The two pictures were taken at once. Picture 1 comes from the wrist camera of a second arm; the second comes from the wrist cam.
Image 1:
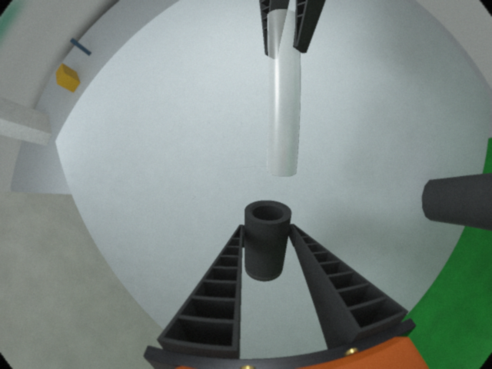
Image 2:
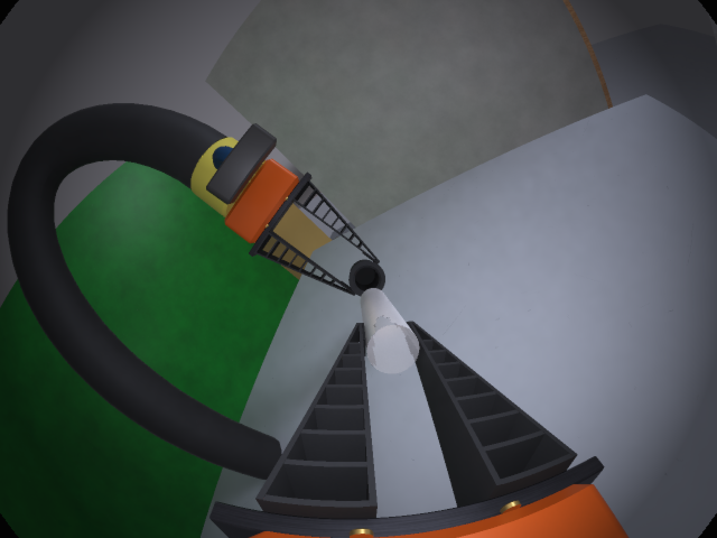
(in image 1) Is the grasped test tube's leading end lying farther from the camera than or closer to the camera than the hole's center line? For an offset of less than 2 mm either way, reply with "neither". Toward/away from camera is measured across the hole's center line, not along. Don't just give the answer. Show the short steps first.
Leading end at [281, 172], hole at [268, 210]
Gap along the axis ≈ 27.3 mm
Pushed straight in, it lands at [279, 202]
Its miss has a component of 8.9 px farther from the camera
Scale that way ≈ 0.57 px/mm
Offset = 8.9 / 0.57 = 15.6 mm
Answer: farther
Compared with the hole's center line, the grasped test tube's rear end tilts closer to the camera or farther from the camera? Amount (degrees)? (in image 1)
0 degrees
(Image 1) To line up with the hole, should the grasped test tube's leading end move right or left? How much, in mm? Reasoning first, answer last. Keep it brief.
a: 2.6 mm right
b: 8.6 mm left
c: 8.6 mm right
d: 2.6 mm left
Leading end at [281, 172], hole at [268, 210]
Gap along the axis ≈ 27.3 mm
Pushed straight in, it lands at [279, 202]
Its miss has a component of 10.4 px right
Scale that way ≈ 1.21 px/mm
Offset = 10.4 / 1.21 = 8.6 mm
Answer: b
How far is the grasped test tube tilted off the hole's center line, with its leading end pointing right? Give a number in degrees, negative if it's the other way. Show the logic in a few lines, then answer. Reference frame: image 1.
Leading end at [281, 172]
50 mm back along its center line: [284, 109]
If it were straight, that would be at [284, 109]
The difference has a component of 0.1 px left
At about 1.33 px/mm, that's 0.1 / 1.33 = 0.1 mm
Its rear end leans asin(0.1 / 50) = 0° that way
Answer: 0
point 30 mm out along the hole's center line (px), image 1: [270, 174]
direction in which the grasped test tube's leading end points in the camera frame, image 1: [0.00, 0.93, 0.37]
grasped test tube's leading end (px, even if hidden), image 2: [373, 300]
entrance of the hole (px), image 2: [367, 279]
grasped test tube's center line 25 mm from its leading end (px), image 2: [375, 306]
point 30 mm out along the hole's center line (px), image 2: [368, 282]
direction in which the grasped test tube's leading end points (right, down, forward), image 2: [-0.02, -0.06, 1.00]
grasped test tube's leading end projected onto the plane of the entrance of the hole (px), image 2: [371, 296]
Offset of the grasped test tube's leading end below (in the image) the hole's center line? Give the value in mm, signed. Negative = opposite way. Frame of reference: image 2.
17.2
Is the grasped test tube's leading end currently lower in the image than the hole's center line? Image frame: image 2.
yes
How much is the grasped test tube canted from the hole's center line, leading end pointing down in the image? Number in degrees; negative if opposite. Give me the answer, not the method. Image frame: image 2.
0
